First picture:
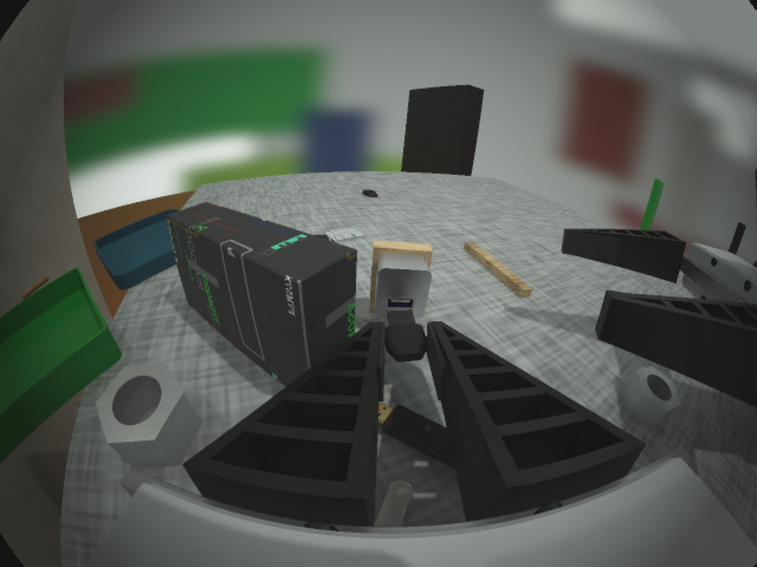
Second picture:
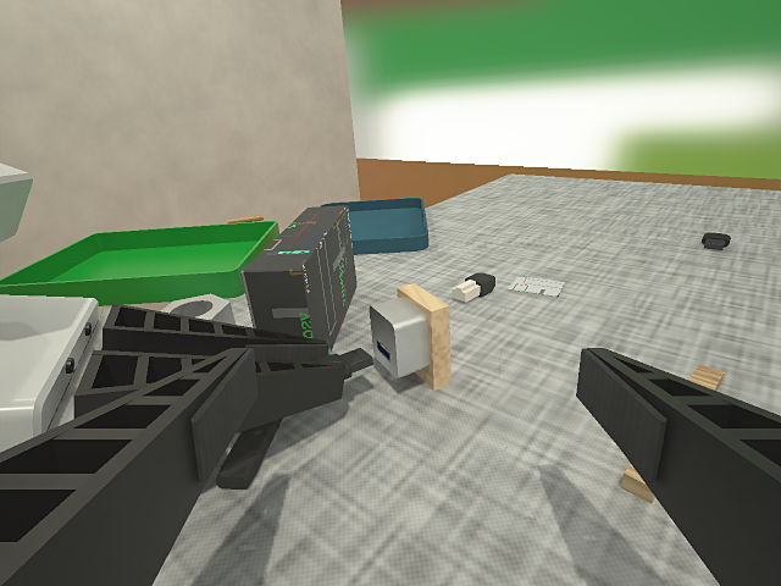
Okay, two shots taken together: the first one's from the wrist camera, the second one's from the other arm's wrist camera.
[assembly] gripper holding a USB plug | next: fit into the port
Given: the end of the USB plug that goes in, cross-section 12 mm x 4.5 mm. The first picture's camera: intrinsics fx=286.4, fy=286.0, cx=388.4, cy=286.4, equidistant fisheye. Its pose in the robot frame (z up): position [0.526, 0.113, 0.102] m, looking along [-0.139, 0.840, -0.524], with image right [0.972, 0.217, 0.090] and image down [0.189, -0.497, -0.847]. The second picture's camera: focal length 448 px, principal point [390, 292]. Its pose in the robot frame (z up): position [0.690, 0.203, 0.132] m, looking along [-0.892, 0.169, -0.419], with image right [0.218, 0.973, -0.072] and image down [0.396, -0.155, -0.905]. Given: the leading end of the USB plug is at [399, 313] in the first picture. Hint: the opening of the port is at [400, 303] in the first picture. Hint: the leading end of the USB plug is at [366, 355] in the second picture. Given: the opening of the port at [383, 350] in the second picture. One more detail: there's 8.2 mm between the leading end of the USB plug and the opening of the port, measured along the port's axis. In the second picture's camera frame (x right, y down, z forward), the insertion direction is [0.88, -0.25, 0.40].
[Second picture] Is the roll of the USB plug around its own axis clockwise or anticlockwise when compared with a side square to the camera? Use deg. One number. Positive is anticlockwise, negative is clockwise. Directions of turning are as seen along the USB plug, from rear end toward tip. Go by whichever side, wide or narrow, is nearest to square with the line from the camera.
-30
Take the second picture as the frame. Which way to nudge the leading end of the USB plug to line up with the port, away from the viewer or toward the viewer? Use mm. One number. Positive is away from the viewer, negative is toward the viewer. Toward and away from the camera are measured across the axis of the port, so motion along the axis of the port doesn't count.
-1
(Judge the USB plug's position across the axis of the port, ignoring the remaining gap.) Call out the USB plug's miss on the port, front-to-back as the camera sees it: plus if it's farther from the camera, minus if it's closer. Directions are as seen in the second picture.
+1 mm
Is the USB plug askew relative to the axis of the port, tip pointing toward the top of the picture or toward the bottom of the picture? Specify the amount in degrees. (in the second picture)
Up, 2°
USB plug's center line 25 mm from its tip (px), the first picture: [407, 350]
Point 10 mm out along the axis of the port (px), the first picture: [402, 315]
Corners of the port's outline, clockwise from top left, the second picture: [377, 340], [389, 351], [390, 361], [378, 349]
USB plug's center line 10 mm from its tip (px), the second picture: [347, 363]
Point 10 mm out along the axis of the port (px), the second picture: [364, 357]
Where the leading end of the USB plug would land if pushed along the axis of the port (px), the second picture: [382, 350]
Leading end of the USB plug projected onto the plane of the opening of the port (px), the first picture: [398, 303]
